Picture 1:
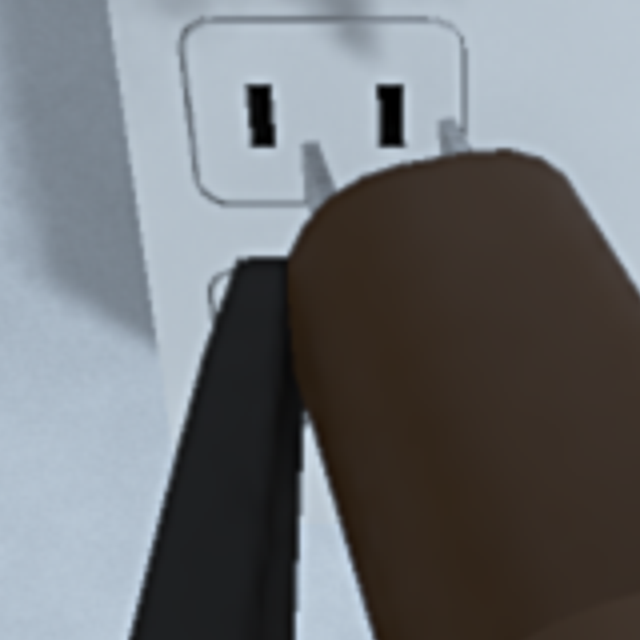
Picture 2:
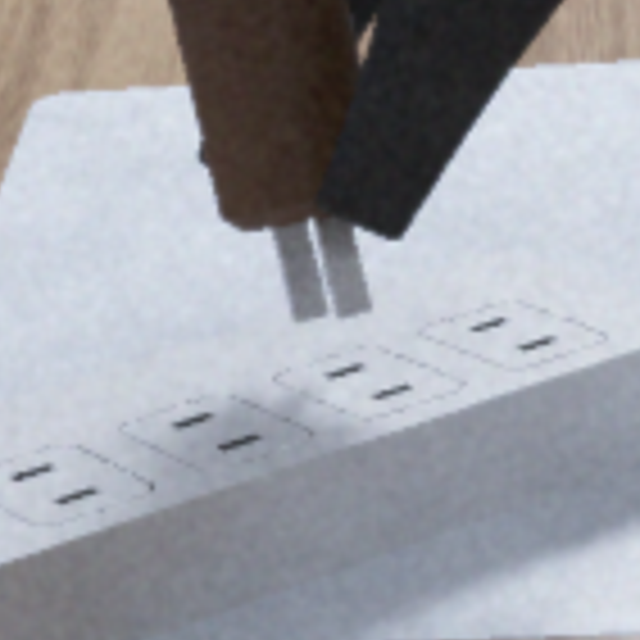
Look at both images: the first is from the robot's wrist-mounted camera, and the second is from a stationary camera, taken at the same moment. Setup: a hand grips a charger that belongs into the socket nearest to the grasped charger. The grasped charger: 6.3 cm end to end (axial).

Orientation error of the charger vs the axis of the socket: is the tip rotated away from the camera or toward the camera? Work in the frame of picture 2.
Toward
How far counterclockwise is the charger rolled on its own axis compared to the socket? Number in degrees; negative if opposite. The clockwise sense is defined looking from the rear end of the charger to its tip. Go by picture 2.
0
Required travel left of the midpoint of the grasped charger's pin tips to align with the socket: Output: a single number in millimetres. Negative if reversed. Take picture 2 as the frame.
-5
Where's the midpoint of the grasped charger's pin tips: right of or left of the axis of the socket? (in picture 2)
Left
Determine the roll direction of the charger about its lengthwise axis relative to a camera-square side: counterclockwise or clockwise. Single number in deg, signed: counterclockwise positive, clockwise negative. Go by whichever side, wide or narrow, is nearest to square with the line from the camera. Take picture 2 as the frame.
33
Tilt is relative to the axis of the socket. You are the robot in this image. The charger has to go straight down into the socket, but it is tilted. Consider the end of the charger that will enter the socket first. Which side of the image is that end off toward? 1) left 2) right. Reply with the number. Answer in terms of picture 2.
2
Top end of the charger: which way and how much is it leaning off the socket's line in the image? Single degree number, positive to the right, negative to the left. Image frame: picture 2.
-10°
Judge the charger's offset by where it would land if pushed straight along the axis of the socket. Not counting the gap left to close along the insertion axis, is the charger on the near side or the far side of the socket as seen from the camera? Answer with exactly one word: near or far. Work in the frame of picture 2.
far
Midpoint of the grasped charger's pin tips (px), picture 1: (378, 156)
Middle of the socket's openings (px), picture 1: (325, 115)
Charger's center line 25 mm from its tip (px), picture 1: (458, 335)
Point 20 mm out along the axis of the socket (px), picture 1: (304, 241)
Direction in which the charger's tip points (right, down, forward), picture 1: [-0.30, -0.48, 0.82]
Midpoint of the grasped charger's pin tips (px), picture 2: (333, 317)
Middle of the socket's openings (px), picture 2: (368, 381)
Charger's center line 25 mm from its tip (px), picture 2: (296, 166)
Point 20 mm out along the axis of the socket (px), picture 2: (360, 264)
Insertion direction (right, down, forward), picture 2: [0.08, 0.95, 0.29]
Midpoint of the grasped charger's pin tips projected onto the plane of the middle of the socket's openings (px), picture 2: (337, 375)
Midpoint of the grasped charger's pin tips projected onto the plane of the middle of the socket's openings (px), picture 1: (385, 98)
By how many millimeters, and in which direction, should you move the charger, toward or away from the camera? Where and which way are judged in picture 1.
3 mm away from the camera
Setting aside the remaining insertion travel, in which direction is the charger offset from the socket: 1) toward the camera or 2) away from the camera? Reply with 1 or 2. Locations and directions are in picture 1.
1
